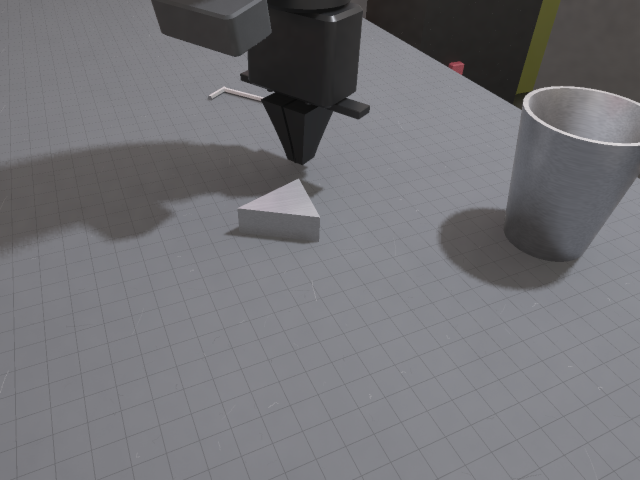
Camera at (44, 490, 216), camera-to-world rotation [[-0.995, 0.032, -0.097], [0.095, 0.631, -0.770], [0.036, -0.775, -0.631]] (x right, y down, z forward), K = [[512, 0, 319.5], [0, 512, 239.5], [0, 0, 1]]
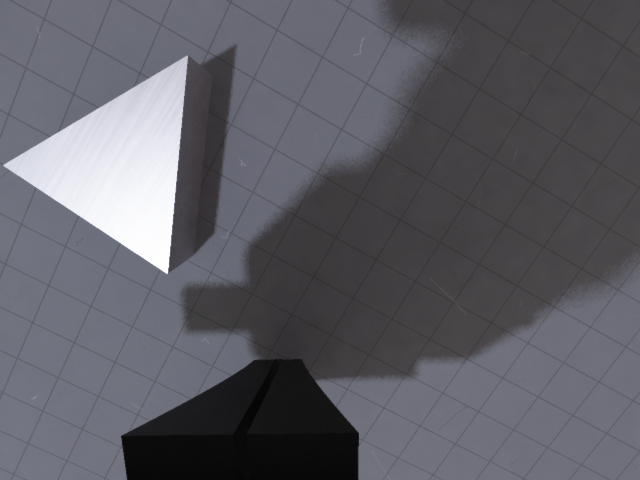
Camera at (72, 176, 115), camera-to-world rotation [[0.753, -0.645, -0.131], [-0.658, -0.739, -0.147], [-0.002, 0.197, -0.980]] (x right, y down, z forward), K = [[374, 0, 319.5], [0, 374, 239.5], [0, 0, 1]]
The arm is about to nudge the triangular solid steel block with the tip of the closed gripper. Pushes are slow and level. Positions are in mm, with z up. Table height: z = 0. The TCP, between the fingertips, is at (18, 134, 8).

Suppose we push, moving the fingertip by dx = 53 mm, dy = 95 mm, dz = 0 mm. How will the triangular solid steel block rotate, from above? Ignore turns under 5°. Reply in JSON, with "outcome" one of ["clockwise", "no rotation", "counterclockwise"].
{"outcome": "counterclockwise"}

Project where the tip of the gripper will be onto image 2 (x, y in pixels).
(182, 10)

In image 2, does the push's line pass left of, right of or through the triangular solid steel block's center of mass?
Right of it

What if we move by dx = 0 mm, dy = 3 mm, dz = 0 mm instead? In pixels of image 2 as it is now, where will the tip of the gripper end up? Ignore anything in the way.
(274, 375)

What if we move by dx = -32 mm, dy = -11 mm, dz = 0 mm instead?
(231, 462)

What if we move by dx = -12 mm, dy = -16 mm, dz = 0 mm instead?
(286, 437)

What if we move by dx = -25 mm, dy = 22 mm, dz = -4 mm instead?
(177, 374)

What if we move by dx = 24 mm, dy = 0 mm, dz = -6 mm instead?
(335, 327)
